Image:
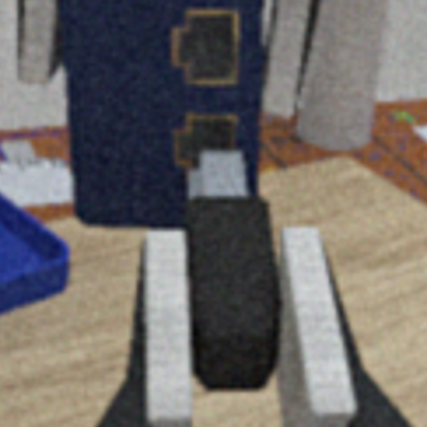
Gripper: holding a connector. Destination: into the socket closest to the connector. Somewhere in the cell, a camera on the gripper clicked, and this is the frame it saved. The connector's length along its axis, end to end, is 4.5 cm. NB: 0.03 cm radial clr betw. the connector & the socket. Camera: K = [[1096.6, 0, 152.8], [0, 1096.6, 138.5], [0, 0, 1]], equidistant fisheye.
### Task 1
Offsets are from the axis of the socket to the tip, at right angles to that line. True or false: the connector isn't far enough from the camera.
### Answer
False

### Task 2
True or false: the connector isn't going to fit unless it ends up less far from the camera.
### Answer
True

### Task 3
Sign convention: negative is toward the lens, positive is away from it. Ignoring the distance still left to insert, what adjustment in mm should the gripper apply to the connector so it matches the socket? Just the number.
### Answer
-3

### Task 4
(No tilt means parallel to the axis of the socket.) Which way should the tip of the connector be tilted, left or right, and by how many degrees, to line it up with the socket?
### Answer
Right, 5 degrees

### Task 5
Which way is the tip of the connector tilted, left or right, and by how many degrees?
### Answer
Left, 5 degrees

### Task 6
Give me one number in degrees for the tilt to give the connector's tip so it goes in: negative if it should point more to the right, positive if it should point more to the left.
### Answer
-5°

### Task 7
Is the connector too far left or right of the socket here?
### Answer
right
